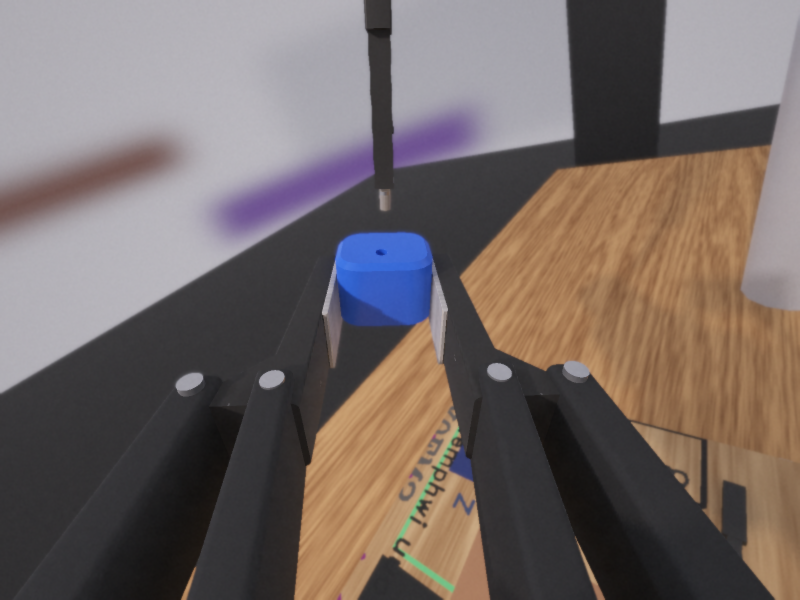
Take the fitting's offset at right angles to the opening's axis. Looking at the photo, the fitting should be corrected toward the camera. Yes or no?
No
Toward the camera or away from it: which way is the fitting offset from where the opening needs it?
Toward
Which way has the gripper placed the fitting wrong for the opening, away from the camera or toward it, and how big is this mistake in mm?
Toward the camera, 8.7 mm.
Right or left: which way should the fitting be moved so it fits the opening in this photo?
left
